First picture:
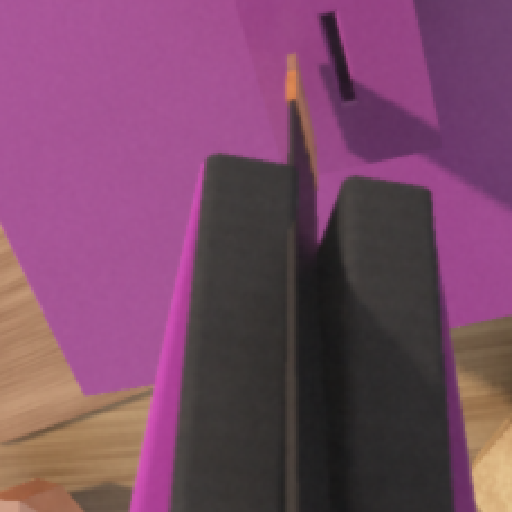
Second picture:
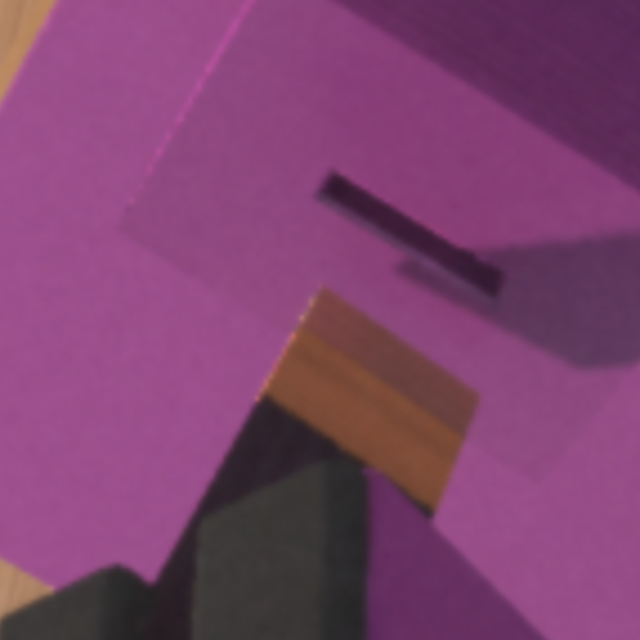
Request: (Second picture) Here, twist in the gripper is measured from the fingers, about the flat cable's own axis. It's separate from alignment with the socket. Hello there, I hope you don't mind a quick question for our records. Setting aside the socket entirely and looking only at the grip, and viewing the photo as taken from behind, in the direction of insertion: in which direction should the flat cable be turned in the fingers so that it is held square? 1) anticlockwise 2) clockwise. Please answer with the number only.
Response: 2

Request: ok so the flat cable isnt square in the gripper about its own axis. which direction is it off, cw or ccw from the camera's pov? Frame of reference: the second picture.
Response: ccw

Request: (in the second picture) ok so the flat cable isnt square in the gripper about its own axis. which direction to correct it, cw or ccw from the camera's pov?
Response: cw

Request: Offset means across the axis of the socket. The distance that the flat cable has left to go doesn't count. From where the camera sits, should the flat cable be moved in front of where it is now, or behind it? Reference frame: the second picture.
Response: in front

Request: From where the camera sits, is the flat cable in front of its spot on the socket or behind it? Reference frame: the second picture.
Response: behind

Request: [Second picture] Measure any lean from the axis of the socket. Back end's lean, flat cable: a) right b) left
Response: b
